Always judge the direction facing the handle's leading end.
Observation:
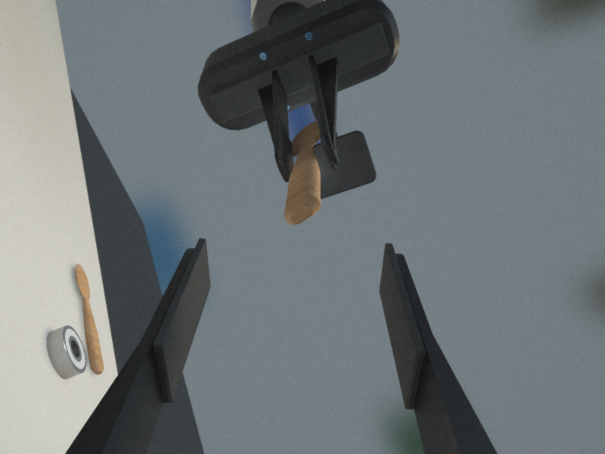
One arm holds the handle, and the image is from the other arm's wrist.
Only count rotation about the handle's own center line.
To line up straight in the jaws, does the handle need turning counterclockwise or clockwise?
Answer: clockwise
